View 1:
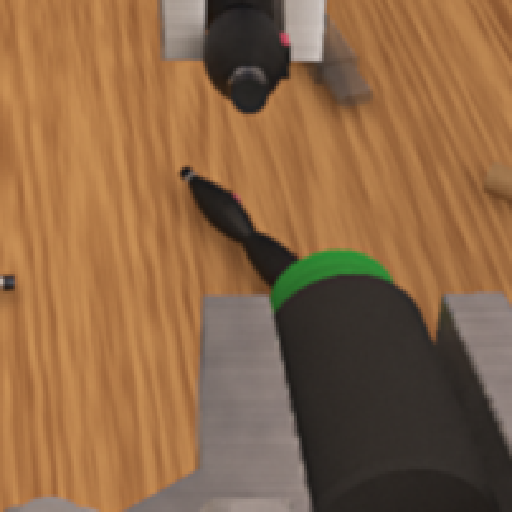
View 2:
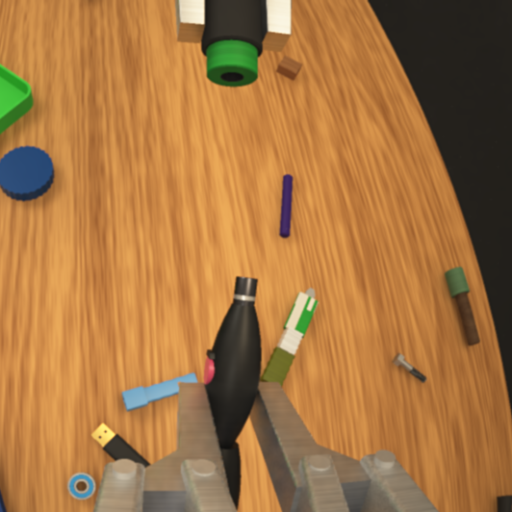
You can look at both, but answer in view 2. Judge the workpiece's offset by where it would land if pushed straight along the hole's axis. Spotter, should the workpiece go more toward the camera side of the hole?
No

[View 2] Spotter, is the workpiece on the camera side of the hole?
Yes

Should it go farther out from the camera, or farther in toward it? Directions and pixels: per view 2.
Farther out from the camera, 3 mm.

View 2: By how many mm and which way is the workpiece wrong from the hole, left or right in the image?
5 mm right

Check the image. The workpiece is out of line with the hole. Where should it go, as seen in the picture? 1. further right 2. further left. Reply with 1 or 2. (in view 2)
2

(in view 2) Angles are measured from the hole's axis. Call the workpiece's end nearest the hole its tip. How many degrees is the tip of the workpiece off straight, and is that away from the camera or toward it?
3.5°, toward the camera

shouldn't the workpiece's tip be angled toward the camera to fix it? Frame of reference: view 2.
no

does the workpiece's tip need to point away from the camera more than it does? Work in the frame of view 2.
yes

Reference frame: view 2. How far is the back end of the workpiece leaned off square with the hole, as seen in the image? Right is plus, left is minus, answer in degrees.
-4.4°
